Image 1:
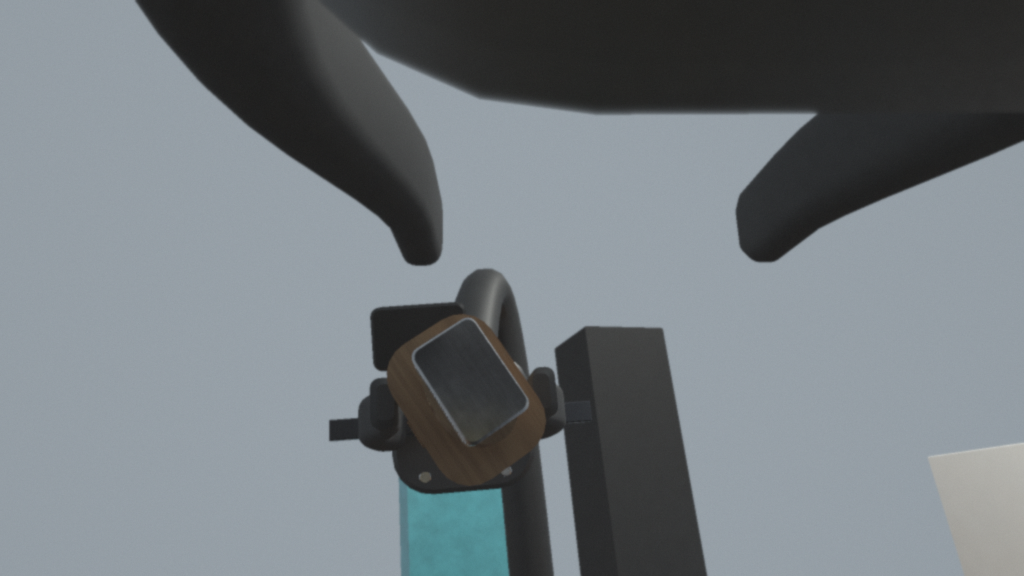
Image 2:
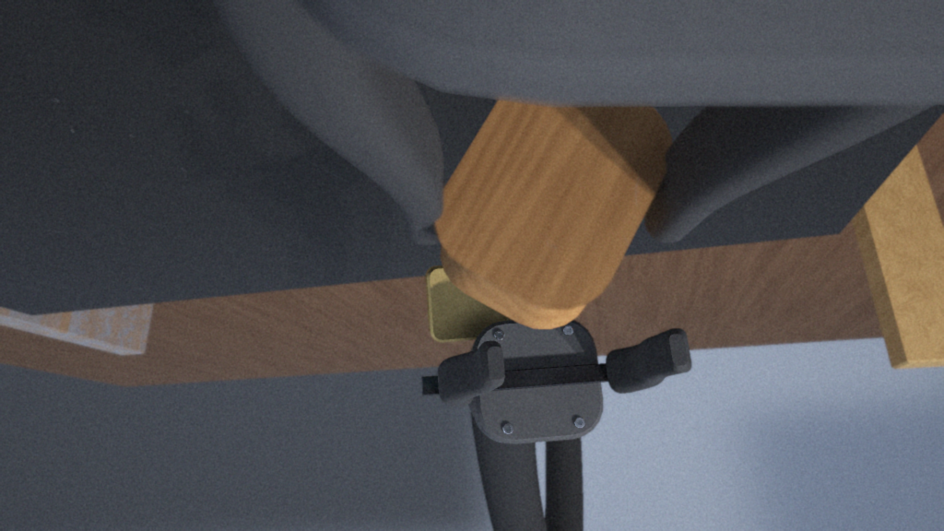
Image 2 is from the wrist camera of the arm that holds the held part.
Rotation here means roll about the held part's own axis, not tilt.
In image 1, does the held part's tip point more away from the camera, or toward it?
Toward
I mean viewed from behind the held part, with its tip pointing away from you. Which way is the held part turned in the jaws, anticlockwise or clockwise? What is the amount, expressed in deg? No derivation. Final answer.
Clockwise, 30 degrees
